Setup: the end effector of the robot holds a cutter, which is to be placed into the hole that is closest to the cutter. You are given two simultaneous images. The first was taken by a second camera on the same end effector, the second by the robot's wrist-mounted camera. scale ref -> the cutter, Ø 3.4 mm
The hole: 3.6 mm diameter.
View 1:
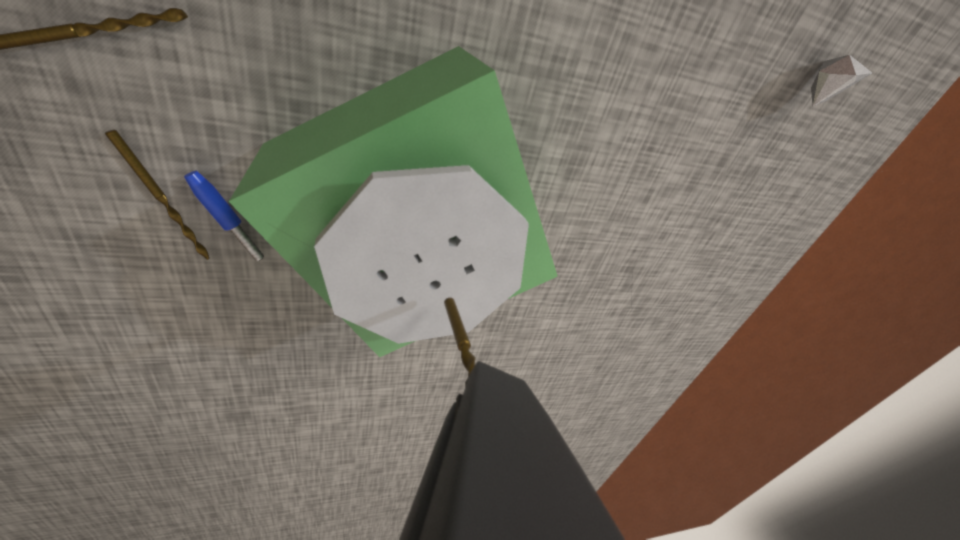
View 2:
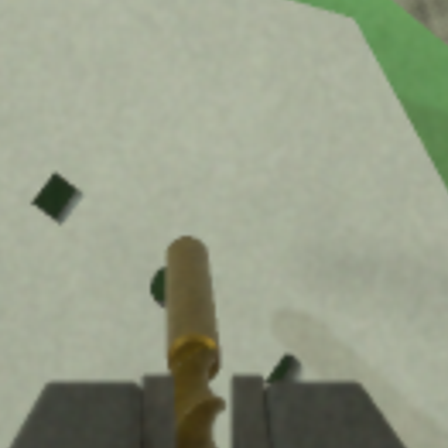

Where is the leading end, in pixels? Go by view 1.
[449, 301]

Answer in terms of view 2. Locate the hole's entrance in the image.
[172, 287]

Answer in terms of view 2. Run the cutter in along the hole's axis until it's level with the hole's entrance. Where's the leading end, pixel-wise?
[168, 244]

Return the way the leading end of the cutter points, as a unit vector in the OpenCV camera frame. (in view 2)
[0.00, -0.07, 1.00]

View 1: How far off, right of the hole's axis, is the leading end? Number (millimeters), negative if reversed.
+3.0

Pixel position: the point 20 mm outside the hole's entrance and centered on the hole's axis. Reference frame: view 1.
[446, 330]

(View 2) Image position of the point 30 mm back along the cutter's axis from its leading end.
[196, 396]

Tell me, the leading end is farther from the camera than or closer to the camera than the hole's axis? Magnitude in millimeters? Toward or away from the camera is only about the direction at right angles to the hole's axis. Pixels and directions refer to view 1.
farther, 1.9 mm

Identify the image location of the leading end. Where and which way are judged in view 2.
[186, 256]

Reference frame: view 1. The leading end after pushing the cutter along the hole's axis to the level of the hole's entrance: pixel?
[445, 287]

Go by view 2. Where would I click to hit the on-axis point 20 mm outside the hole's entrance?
[232, 334]

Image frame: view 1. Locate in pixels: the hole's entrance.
[435, 285]

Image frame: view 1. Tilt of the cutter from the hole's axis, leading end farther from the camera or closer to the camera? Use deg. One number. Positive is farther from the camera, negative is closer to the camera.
+13

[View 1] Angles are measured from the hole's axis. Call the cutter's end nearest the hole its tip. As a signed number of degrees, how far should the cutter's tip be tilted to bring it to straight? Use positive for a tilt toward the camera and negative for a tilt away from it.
+13°

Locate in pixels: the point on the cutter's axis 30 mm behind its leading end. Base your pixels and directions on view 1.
[469, 361]

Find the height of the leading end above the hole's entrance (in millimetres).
7.1 mm
